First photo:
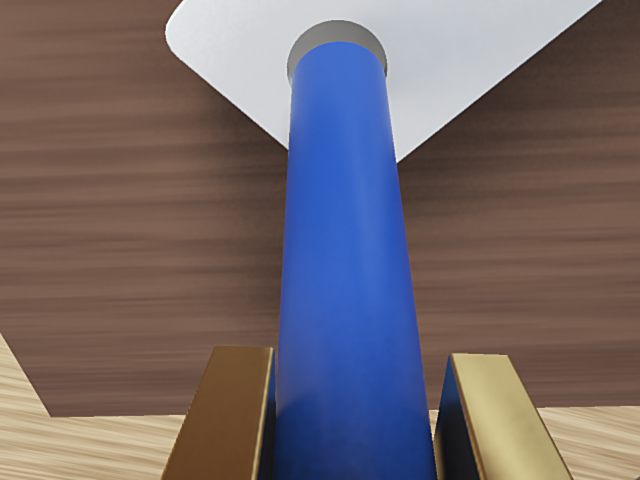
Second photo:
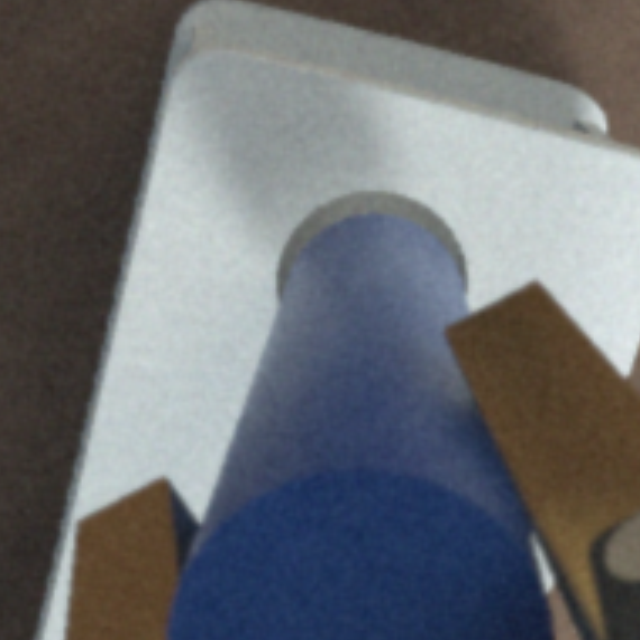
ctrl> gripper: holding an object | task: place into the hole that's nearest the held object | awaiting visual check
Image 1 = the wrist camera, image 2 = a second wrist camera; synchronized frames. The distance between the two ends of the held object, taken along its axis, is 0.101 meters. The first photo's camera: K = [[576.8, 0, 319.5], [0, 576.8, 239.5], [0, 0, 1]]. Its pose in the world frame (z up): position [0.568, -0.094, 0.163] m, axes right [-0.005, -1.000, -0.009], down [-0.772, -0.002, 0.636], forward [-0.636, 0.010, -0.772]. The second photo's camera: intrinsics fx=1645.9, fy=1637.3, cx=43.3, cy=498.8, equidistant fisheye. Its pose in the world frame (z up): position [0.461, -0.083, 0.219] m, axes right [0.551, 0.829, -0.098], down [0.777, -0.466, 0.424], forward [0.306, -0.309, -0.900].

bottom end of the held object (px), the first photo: (338, 84)
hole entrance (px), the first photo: (337, 70)
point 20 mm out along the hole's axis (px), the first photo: (338, 114)
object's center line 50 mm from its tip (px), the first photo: (346, 277)
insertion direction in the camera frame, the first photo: [0.01, -0.64, 0.77]
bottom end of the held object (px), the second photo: (374, 301)
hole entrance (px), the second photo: (372, 284)
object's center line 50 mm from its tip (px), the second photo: (371, 411)
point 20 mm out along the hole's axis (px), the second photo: (390, 344)
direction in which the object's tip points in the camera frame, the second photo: [0.20, -0.29, 0.94]
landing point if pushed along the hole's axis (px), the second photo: (369, 284)
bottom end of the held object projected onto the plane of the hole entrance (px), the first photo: (338, 71)

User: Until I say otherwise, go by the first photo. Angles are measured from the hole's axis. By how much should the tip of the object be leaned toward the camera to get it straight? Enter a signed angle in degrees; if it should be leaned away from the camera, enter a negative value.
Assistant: -10°

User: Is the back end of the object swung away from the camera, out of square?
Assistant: Yes

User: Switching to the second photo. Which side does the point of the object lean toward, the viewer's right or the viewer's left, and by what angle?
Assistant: The viewer's right, 3°

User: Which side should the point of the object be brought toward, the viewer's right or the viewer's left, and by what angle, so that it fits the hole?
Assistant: The viewer's left, 3°
